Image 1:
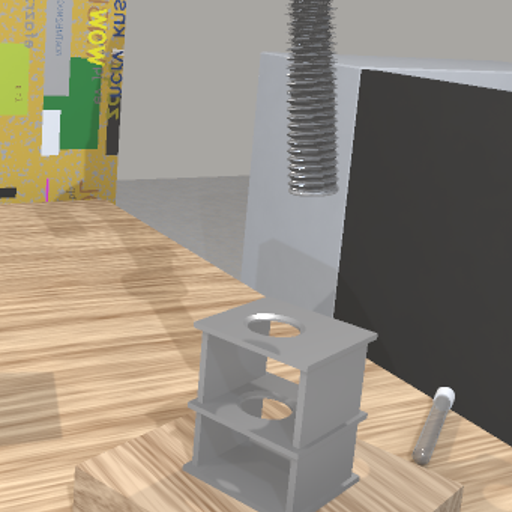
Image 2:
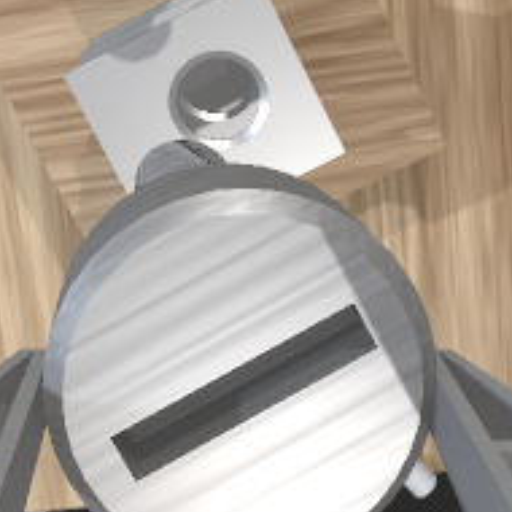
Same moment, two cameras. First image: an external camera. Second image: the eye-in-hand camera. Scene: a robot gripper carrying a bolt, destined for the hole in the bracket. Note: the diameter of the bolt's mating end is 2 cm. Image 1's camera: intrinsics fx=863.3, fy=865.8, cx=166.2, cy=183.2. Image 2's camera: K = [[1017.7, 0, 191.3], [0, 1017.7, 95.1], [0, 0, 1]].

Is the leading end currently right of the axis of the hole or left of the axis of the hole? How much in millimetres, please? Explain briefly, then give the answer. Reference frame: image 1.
Leading end at [313, 192], hole at [274, 325]
Gap along the axis ≈ 57.5 mm
Pushed straight in, it lands at [298, 331]
Its miss has a component of 24.9 px right
Scale that way ≈ 2.5 px/mm
Offset = 24.9 / 2.5 = 10.0 mm
Final answer: right, 10.0 mm
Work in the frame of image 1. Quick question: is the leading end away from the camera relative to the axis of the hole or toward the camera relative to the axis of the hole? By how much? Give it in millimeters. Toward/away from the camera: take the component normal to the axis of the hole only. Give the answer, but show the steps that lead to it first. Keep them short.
Leading end at [313, 192], hole at [274, 325]
Gap along the axis ≈ 57.5 mm
Pushed straight in, it lands at [298, 331]
Its miss has a component of 3.7 px toward the camera
Scale that way ≈ 0.89 px/mm
Offset = 3.7 / 0.89 = 4.2 mm
Final answer: toward, 4.2 mm
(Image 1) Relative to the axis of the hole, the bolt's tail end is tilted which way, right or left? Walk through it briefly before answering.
Leading end at [313, 192]
50 mm back along its center line: [311, 61]
If it were straight, that would be at [326, 61]
The difference has a component of 15.2 px left
At about 2.7 px/mm, that's 15.2 / 2.7 = 5.6 mm
Its tail end leans asin(5.6 / 50) = 6° that way, so its leading end points right
Final answer: left
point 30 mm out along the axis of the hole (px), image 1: [281, 254]
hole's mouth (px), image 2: [218, 100]
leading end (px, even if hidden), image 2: [183, 186]
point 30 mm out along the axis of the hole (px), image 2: [222, 125]
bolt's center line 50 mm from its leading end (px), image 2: [200, 245]
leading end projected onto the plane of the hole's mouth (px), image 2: [184, 125]
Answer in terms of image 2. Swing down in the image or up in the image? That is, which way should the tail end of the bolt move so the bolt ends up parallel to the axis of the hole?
down
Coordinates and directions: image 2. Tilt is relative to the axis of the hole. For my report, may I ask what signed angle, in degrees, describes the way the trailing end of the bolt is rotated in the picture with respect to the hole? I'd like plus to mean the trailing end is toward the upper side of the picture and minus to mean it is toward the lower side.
+5°
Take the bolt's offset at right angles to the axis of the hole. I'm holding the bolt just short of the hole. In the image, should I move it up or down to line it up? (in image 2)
up
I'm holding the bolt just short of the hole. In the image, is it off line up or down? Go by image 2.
down
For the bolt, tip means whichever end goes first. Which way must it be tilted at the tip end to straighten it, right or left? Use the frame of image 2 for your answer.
right
